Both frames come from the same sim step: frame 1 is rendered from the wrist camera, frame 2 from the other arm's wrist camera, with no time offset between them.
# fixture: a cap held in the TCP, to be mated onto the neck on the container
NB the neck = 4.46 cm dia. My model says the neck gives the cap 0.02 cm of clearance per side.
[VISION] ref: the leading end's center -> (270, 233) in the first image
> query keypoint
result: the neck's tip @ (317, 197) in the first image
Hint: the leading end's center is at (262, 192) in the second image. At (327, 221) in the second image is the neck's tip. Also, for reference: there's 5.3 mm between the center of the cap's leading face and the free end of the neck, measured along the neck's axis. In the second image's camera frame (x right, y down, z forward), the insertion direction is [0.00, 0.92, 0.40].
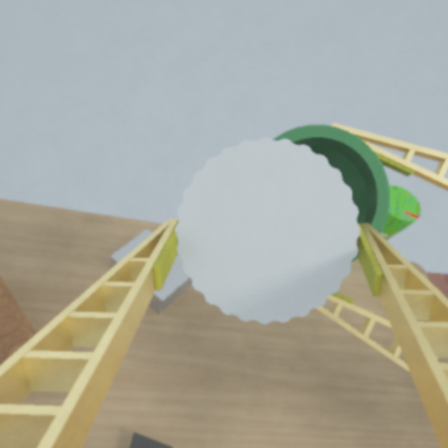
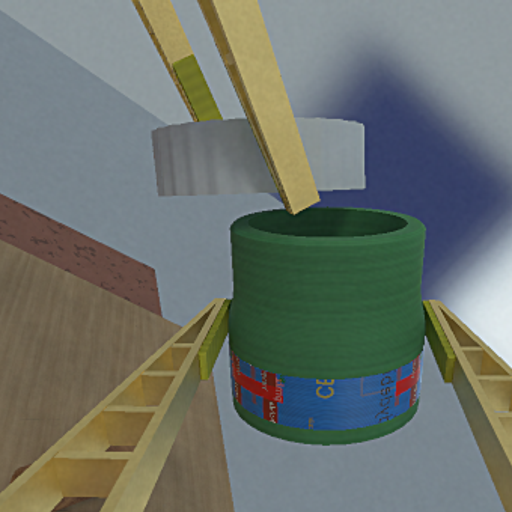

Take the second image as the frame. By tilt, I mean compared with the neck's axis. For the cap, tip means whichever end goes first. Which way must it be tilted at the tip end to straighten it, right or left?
left
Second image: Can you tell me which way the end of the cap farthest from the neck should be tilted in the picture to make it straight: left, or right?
Right
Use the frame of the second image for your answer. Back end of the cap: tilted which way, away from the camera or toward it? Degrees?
Away from the camera, 7°
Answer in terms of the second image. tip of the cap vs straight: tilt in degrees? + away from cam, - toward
-7°
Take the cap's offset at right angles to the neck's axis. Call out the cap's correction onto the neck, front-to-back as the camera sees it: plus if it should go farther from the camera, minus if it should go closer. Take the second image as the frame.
-9.2 mm
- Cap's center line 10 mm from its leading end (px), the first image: (266, 231)
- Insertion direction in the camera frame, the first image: [0.01, -0.04, 1.00]
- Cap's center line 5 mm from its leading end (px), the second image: (261, 170)
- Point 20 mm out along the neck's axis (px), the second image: (328, 127)
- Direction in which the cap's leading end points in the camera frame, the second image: [0.04, 0.96, 0.29]
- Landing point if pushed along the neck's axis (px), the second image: (263, 214)
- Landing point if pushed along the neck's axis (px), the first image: (270, 233)
